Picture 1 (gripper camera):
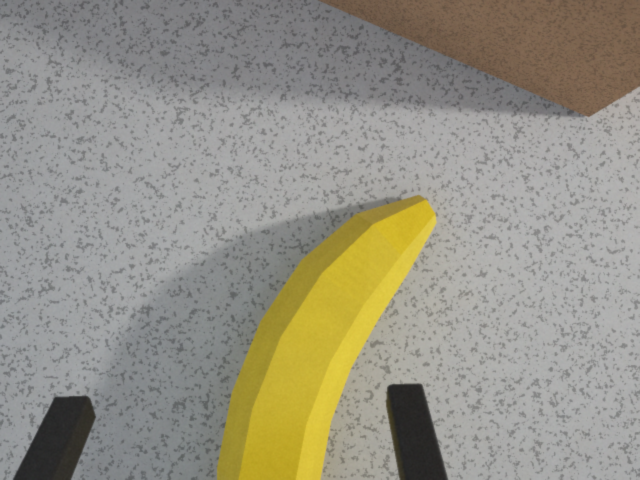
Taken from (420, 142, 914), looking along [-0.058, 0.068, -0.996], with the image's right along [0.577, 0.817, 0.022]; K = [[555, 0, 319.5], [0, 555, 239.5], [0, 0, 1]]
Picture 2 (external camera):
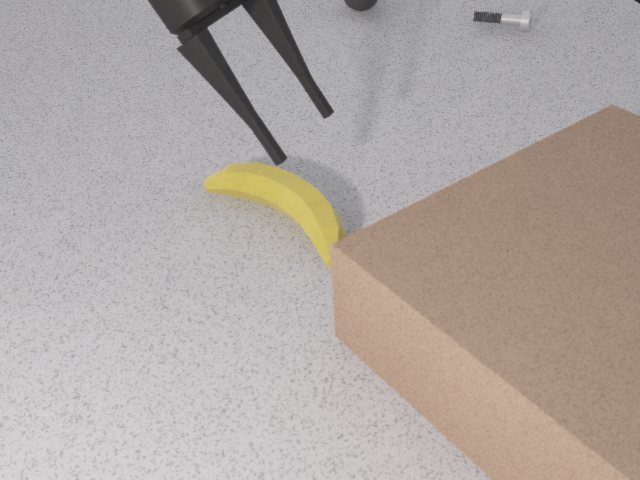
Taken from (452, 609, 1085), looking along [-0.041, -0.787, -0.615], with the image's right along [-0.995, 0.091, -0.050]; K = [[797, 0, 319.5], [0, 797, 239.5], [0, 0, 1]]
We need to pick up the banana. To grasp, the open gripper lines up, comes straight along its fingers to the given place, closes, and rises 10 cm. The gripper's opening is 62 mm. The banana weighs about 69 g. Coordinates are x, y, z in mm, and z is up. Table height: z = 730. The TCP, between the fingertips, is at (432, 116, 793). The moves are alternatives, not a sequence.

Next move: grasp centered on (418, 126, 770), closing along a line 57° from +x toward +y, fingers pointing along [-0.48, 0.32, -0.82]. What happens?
The fingers miss it, and close on air.

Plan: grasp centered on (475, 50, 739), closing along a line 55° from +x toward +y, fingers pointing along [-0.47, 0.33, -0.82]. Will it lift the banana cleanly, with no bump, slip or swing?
No

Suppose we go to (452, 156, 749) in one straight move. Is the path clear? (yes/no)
no

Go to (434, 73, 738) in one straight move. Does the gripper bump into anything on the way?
Yes
